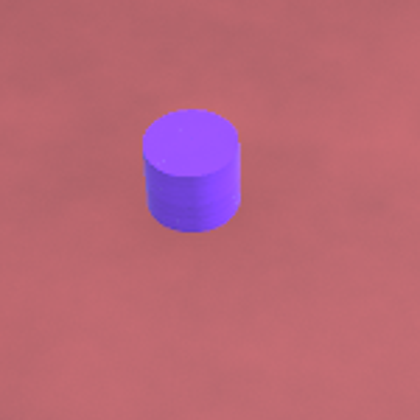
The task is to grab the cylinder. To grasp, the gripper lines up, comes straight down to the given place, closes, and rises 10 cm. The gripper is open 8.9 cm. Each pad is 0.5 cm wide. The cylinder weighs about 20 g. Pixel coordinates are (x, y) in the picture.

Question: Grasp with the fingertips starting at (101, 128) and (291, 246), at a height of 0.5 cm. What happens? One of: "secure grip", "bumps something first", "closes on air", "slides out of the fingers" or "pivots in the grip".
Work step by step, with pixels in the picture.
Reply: Way in: clear.
The fingers overlap it by 2.2 cm from their tips.
Width at the pads: 3.1 cm
Once gripped, the pads press on it head-on.
Weight: about 20 g
Center of mass: (192, 171), 0.1 cm horizontally from the middle of where it's gripped
The pads can hold that.
Answer: secure grip
